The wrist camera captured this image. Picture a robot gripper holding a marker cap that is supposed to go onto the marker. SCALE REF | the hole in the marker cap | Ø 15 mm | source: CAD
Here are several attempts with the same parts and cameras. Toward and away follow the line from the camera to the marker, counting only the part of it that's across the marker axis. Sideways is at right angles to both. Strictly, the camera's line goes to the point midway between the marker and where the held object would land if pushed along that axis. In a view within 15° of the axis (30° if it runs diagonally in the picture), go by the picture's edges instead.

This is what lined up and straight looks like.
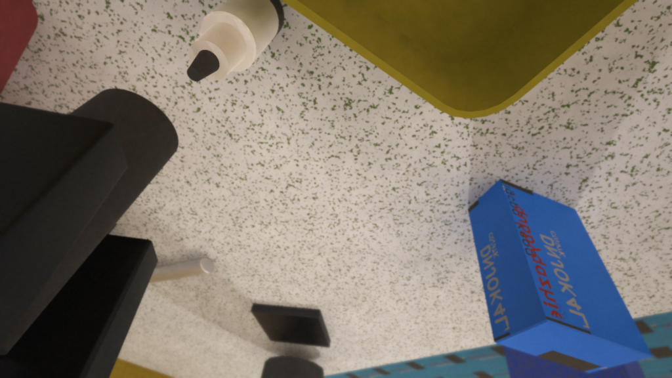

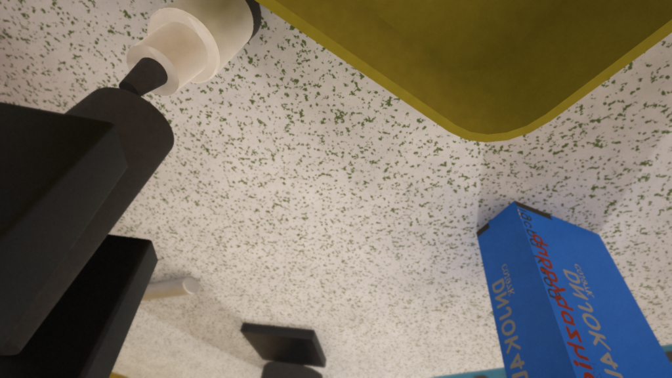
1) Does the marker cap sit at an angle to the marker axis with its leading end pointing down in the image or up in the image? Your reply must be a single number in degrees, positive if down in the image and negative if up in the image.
-2
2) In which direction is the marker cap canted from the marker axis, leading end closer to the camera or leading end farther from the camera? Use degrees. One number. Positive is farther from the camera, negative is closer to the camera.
2
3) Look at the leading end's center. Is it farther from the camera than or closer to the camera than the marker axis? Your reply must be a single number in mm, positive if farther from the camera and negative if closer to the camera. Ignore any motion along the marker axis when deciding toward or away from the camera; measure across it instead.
4
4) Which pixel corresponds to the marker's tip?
(128, 90)
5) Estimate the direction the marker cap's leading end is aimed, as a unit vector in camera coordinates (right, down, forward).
[0.10, -0.71, 0.70]
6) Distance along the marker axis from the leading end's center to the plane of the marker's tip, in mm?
3 mm

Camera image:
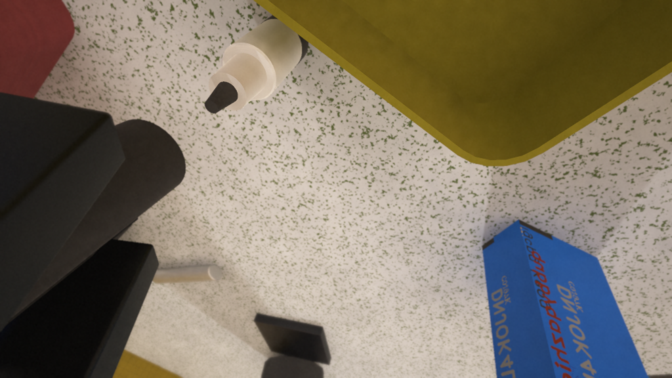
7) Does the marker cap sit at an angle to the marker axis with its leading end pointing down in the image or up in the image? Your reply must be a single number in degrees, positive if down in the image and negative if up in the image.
8
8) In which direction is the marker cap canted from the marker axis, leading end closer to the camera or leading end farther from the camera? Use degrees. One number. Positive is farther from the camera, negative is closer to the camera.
12
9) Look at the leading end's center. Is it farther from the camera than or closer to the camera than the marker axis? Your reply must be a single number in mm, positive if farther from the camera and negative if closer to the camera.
4
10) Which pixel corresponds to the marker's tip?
(211, 107)
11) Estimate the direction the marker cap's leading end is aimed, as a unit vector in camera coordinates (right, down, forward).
[0.16, -0.48, 0.86]
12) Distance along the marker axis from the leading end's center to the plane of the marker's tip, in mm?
22 mm

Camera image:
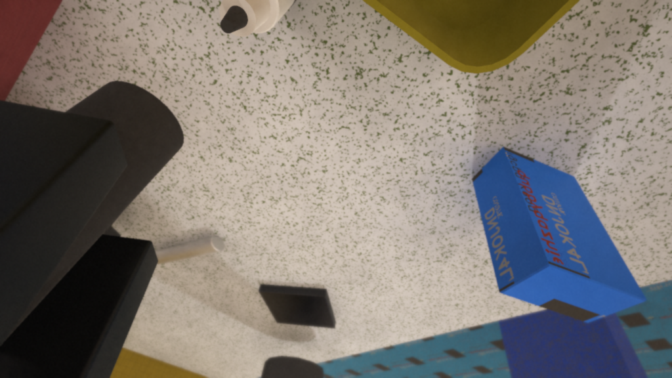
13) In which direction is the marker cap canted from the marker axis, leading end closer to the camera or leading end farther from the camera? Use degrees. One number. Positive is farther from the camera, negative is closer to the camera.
-7
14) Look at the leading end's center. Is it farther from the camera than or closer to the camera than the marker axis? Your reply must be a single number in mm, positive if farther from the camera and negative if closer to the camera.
4
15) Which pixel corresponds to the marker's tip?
(226, 26)
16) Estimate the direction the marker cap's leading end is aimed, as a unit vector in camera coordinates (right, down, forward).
[0.26, -0.71, 0.65]
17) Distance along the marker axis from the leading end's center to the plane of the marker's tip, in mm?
45 mm

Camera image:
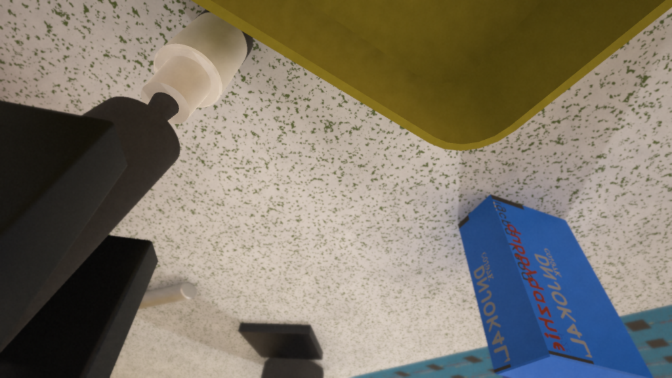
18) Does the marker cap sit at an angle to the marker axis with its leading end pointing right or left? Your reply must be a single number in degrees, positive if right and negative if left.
6
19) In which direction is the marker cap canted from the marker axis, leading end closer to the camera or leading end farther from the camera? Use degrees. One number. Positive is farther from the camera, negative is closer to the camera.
0
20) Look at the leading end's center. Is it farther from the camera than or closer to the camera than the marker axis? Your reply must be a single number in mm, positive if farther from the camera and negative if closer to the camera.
-2
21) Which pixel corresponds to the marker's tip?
(147, 124)
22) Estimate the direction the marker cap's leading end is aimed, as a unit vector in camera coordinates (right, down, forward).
[0.15, -0.64, 0.75]
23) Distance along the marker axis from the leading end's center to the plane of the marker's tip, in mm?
5 mm

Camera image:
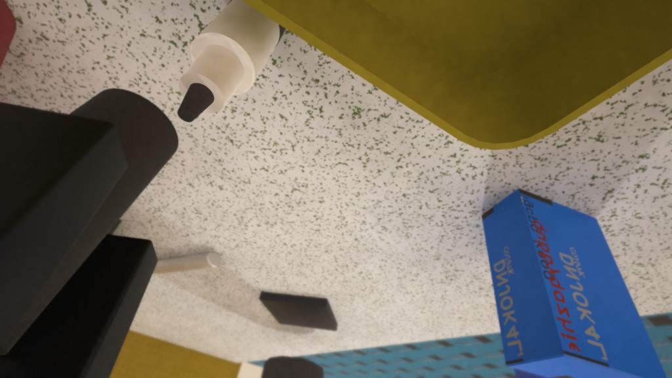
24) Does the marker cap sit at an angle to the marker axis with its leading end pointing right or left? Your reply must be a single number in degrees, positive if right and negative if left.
4
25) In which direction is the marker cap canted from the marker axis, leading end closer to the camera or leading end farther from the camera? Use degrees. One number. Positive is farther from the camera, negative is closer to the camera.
4
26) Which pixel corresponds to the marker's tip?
(185, 115)
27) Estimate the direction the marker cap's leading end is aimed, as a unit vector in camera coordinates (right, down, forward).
[0.15, -0.69, 0.71]
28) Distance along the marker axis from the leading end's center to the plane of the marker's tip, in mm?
10 mm

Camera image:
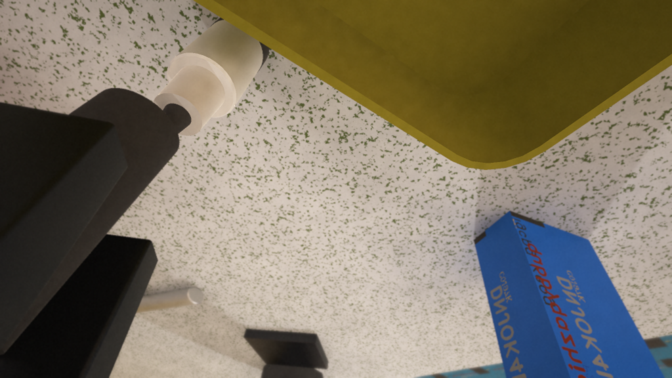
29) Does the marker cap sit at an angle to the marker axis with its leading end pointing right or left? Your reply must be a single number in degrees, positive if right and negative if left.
2
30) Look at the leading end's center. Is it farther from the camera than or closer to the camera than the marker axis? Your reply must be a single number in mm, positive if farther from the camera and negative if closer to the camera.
0
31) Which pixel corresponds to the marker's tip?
(158, 137)
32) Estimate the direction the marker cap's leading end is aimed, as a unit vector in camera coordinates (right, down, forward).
[0.17, -0.69, 0.70]
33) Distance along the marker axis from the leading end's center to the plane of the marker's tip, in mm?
1 mm

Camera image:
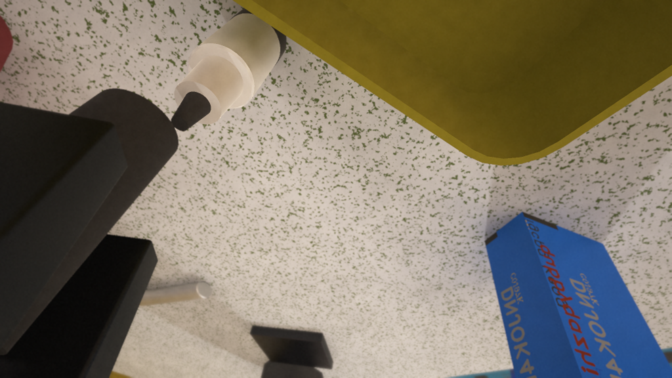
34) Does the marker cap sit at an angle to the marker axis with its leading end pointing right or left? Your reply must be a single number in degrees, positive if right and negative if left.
0
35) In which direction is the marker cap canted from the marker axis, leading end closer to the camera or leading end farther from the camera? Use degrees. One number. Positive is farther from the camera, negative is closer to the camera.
0
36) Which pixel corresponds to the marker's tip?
(179, 123)
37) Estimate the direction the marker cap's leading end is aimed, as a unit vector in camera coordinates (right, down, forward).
[0.15, -0.69, 0.71]
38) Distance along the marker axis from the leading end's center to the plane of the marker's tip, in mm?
5 mm
